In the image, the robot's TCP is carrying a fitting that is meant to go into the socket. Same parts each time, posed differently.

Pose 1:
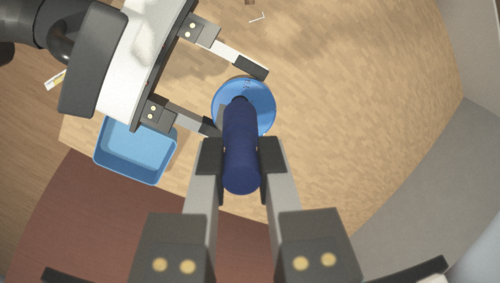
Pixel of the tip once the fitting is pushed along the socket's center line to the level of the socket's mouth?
(239, 104)

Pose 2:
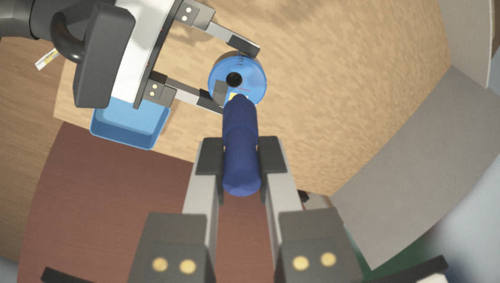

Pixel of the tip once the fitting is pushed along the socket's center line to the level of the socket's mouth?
(239, 88)

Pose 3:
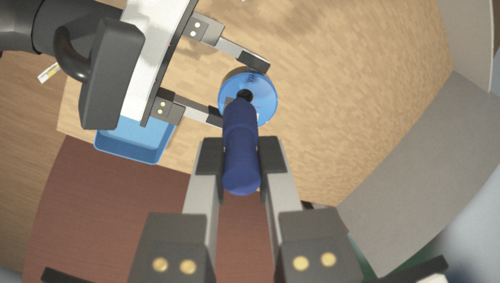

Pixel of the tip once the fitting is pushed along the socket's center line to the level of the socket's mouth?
(239, 97)

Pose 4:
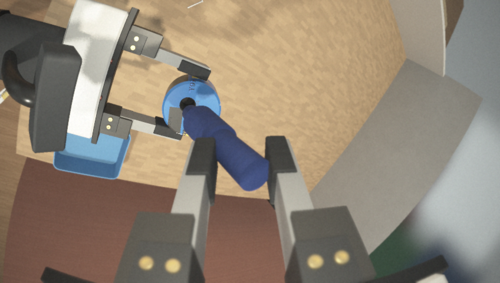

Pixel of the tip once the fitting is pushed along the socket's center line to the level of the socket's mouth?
(189, 101)

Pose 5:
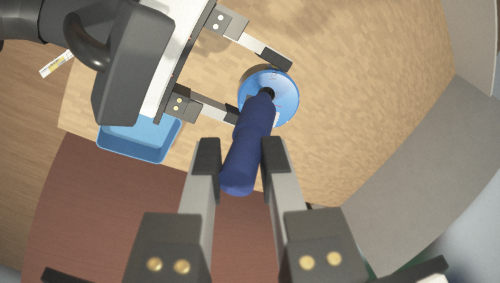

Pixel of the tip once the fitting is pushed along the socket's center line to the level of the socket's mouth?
(261, 93)

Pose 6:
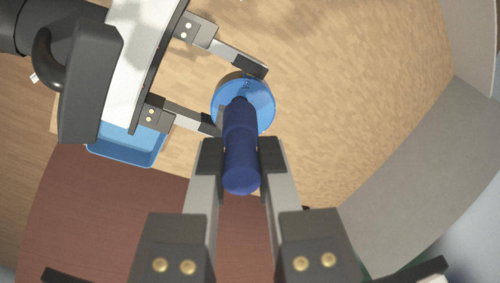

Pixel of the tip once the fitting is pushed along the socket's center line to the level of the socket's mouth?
(239, 104)

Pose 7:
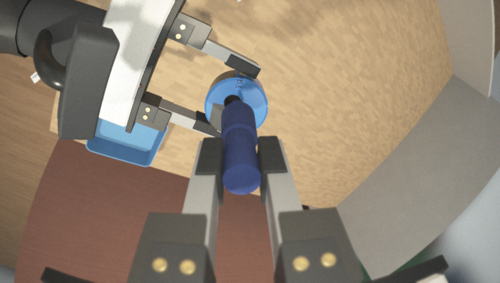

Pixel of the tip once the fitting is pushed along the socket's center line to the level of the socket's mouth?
(237, 104)

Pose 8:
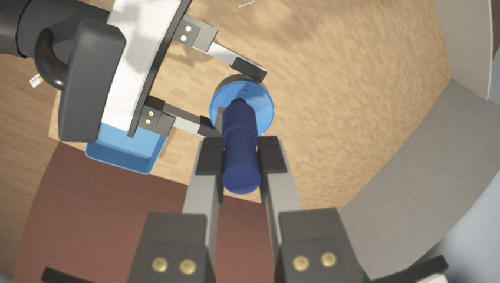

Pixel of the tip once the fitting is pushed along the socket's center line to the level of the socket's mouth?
(238, 107)
